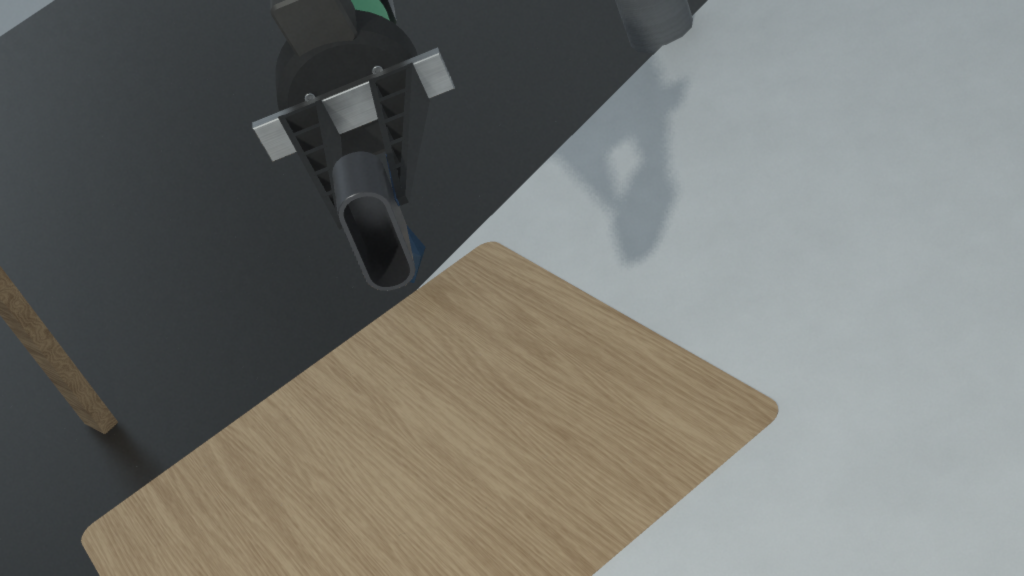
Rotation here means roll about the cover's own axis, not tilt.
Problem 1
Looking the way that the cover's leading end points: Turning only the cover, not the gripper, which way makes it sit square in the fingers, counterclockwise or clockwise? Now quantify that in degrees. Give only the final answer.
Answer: Clockwise, 5 degrees
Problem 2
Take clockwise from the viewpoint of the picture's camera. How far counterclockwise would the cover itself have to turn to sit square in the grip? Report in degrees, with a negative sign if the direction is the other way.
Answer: 5
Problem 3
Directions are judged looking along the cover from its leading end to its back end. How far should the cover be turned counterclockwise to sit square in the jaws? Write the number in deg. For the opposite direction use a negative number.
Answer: 5
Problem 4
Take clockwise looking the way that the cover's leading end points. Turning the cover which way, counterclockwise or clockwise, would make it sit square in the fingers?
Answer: Clockwise
